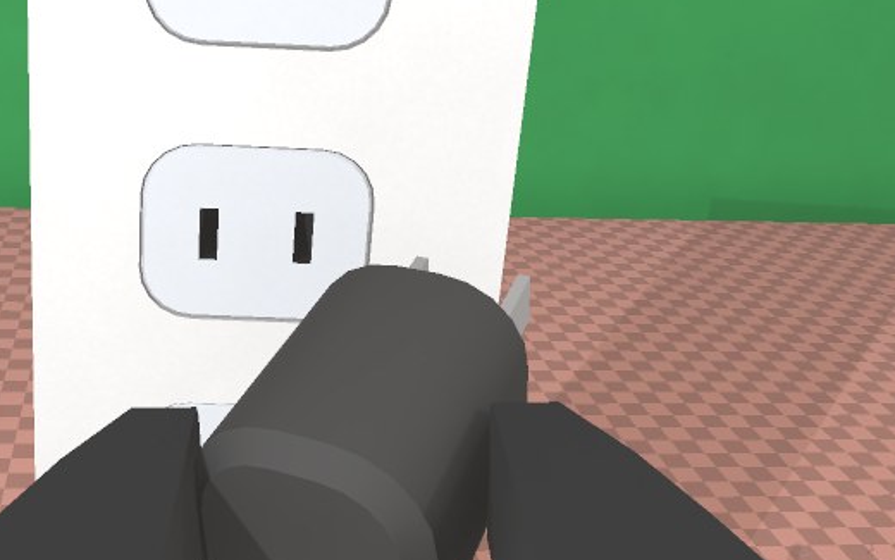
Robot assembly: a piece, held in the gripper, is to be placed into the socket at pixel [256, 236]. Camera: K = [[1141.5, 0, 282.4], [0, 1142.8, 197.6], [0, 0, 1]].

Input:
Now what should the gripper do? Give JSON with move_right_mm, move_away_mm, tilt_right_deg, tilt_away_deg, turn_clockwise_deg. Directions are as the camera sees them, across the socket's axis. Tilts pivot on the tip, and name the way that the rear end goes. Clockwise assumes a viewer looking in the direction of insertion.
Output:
{"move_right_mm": -25.4, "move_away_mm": -7.6, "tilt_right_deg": 29, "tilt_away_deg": -3, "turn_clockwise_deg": 5}
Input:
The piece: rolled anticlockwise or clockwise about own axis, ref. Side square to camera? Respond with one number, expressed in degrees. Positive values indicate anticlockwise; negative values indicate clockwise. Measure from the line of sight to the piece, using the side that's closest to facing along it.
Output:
+25
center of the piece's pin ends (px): [473, 286]
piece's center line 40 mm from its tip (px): [344, 500]
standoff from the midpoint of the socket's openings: 15.2 mm
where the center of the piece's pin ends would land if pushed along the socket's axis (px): [452, 242]
